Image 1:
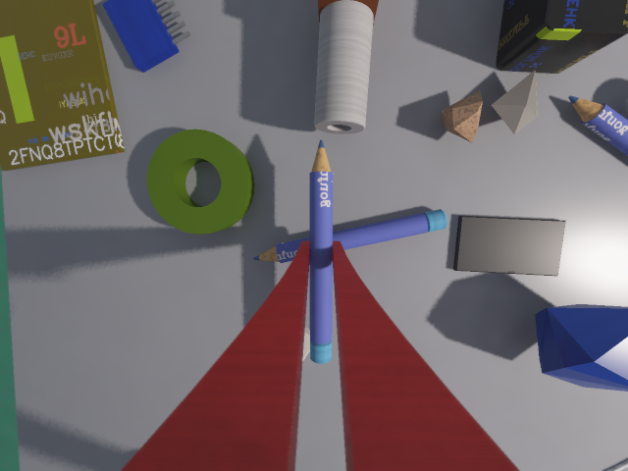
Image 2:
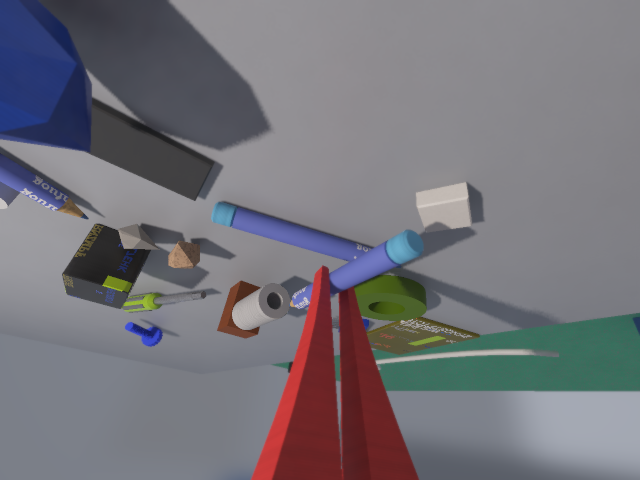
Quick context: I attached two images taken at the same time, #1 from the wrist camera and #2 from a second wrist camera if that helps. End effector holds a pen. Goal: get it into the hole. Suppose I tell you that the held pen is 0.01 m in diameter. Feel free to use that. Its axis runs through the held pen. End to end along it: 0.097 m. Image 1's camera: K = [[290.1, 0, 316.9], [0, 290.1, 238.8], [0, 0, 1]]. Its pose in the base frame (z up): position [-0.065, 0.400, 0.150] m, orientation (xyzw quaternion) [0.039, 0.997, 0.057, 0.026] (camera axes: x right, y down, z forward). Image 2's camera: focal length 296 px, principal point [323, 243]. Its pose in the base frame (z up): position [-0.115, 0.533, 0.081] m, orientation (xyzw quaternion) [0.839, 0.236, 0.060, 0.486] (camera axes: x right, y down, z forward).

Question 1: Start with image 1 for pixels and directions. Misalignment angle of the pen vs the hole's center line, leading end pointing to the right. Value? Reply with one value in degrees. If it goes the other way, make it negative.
-3
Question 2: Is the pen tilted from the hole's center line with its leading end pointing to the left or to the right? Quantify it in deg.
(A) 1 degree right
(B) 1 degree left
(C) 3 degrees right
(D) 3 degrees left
D
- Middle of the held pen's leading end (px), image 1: [321, 140]
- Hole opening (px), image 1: [339, 128]
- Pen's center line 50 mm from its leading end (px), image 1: [321, 257]
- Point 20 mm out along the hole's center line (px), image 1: [336, 176]
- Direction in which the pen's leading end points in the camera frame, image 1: [0.00, -0.99, -0.11]
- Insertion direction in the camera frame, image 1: [0.06, -0.99, -0.12]
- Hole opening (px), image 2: [274, 300]
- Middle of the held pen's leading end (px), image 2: [289, 305]
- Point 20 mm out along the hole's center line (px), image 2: [291, 292]
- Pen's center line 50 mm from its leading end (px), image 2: [337, 281]
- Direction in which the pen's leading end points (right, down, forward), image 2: [-0.52, 0.38, 0.76]
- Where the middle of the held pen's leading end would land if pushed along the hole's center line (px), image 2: [284, 307]
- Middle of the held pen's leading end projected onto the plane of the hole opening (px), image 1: [322, 125]
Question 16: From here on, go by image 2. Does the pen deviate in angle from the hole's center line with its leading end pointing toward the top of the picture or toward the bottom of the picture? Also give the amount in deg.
Down, 2 degrees
